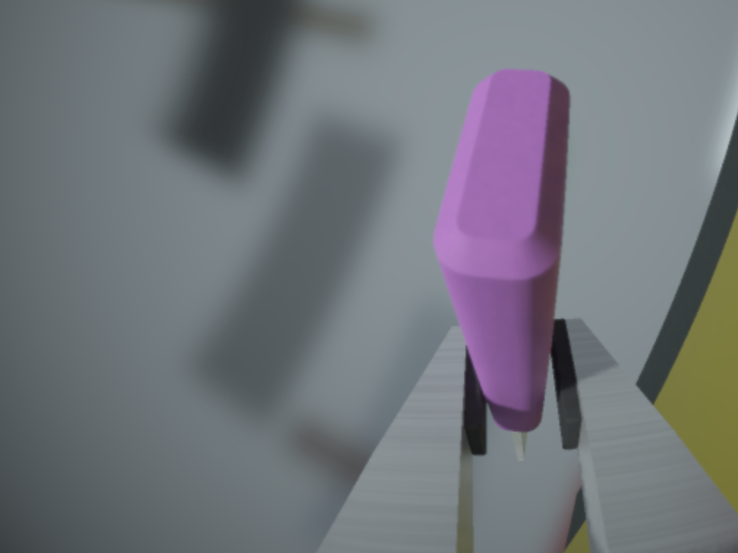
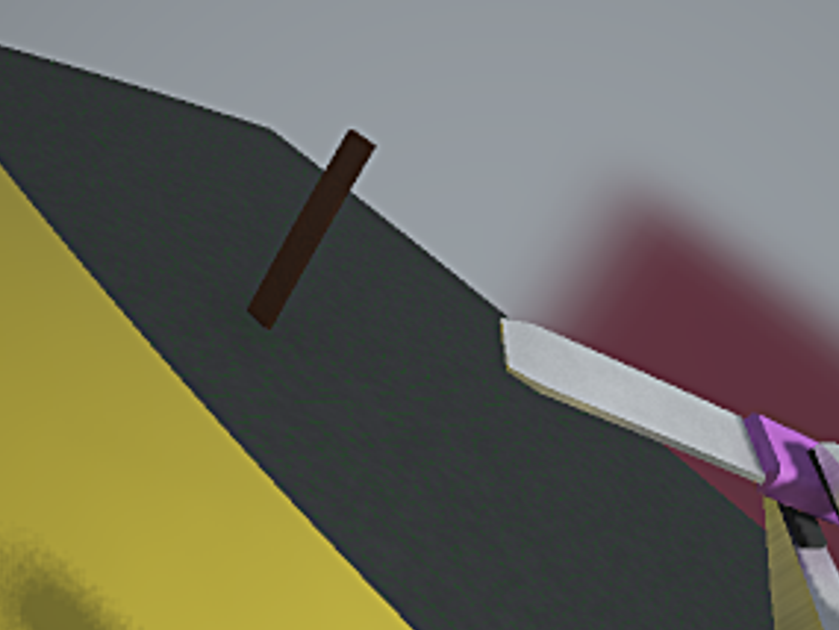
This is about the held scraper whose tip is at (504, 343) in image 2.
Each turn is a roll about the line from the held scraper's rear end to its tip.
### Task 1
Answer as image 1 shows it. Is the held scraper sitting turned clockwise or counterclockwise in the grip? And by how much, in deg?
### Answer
clockwise, 10°
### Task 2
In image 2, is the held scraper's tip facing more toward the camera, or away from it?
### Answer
toward
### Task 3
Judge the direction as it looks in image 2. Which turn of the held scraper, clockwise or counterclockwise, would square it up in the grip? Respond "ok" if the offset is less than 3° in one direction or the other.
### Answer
clockwise
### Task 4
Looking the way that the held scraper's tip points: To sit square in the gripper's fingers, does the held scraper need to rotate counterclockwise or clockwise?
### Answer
counterclockwise
